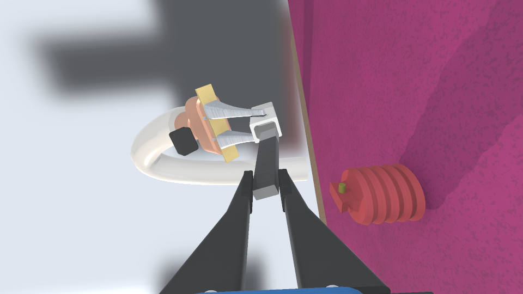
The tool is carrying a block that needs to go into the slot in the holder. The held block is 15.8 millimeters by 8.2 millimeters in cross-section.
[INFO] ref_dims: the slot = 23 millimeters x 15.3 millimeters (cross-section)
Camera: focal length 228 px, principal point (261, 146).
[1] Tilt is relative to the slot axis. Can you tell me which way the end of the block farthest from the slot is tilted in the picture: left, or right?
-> Left
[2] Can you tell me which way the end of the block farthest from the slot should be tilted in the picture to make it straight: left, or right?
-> Right
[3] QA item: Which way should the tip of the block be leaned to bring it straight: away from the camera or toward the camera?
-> The tip should be leaned 7° away from the camera.
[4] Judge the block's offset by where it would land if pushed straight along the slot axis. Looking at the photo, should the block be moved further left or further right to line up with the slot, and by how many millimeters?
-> Further left, 3.4 mm
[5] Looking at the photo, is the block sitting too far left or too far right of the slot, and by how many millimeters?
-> Too far right, 3.4 mm
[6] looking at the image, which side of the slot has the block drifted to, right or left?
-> right
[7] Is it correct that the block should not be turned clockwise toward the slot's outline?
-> No
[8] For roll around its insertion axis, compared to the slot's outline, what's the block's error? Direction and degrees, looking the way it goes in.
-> Counterclockwise 6°
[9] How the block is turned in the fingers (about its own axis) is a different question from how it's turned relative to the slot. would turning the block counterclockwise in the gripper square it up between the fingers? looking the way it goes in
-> no
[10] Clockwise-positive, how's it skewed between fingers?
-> -20°
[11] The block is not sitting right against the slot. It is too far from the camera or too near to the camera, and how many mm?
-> Too near to the camera, by 1.6 mm.
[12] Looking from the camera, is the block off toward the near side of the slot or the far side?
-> Near side
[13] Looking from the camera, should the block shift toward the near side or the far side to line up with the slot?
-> Far side
